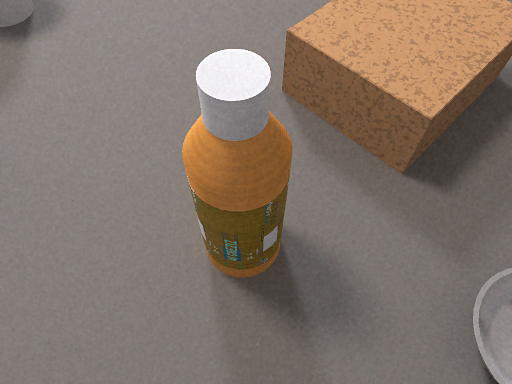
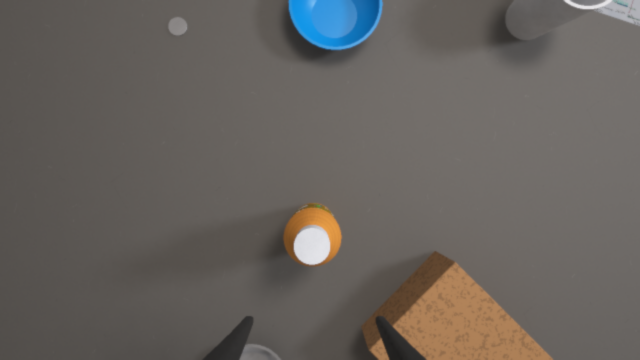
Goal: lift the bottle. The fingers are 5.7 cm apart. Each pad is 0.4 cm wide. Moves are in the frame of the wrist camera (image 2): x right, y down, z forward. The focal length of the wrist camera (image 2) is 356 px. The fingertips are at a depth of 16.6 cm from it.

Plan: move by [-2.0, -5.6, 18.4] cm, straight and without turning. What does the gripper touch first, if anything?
Nothing
